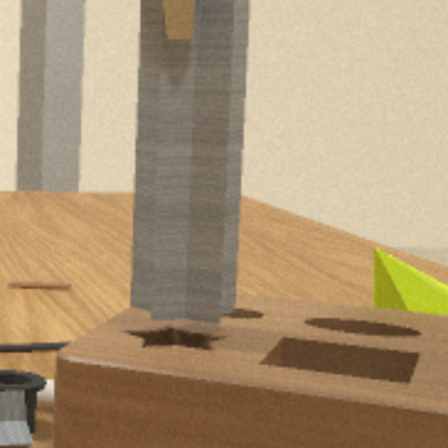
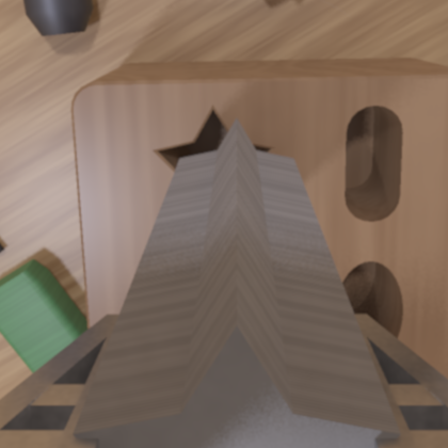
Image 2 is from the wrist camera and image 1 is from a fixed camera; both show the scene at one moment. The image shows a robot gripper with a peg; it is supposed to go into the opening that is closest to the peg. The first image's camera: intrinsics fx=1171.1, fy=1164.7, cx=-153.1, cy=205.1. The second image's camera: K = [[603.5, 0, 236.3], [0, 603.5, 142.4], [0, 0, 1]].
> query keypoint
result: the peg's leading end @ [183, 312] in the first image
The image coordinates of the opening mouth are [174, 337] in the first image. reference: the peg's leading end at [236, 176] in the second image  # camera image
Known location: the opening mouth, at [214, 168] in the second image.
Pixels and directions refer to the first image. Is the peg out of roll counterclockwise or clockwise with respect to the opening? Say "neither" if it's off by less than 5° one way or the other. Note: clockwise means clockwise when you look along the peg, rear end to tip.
neither
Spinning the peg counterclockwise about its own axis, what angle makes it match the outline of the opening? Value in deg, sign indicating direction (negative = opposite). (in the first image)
+1.0
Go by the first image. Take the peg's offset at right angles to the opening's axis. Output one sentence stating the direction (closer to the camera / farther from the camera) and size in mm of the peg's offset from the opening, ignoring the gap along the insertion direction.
The peg is 5.3 mm farther from the camera.
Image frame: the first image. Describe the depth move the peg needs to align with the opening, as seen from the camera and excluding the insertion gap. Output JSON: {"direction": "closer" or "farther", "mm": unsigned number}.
{"direction": "closer", "mm": 5.3}
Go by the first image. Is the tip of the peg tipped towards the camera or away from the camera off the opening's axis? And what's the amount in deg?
away, 1.0°
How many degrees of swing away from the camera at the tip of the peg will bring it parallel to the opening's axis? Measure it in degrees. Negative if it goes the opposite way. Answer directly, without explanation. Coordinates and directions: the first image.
-1.0
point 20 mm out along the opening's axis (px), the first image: [177, 264]
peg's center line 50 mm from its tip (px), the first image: [190, 130]
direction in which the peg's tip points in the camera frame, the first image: [0.00, 0.99, 0.14]
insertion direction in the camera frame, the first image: [-0.01, 0.99, 0.13]
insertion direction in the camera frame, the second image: [-0.02, -0.21, 0.98]
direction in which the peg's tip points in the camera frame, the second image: [0.00, -0.21, 0.98]
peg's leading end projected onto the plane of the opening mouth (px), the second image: [236, 170]
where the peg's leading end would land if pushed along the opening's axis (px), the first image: [182, 333]
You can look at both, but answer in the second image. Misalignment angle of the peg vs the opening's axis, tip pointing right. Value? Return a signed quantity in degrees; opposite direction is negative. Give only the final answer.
+1.1
